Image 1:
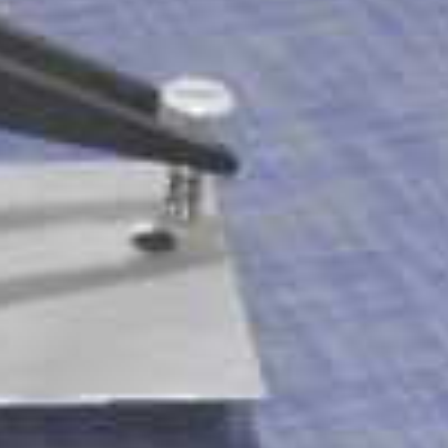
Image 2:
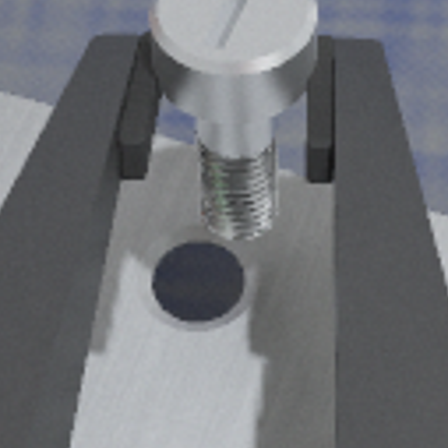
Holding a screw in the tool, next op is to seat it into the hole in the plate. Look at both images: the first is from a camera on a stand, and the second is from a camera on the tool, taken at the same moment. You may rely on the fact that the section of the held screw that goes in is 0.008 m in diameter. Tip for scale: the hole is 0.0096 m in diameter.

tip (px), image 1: (181, 220)
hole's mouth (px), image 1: (154, 237)
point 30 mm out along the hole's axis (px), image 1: (160, 113)
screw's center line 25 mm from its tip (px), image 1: (195, 114)
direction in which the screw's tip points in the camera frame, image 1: [-0.11, 0.93, 0.36]
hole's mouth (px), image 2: (197, 276)
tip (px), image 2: (239, 210)
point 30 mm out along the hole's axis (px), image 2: (184, 100)
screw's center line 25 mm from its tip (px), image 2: (233, 42)
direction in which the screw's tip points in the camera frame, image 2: [0.01, 0.73, 0.69]
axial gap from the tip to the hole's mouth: 5.8 mm
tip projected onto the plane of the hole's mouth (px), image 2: (240, 241)
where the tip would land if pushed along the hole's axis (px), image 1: (180, 244)
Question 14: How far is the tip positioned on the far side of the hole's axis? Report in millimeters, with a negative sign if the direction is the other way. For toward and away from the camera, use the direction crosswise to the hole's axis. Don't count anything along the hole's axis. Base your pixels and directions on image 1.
-2.0
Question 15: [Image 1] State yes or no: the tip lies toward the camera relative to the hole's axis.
yes
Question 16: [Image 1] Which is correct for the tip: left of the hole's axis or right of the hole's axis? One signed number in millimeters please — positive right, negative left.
5.6
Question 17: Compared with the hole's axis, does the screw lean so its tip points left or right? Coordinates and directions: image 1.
left
